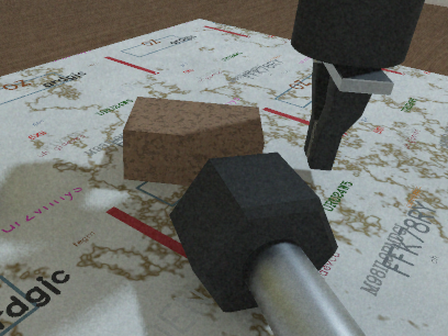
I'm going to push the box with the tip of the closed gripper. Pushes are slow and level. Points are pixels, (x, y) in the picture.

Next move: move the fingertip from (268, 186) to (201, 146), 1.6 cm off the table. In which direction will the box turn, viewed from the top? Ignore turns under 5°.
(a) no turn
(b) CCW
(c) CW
b
